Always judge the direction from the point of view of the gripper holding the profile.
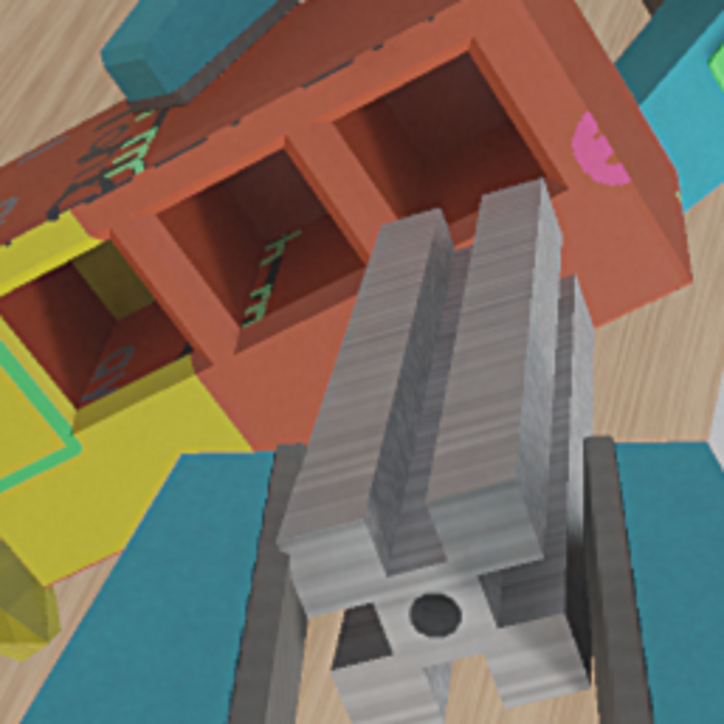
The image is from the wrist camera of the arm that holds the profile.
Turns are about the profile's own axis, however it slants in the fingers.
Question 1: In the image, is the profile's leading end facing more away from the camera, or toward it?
Away
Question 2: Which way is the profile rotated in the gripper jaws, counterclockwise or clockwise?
Counterclockwise
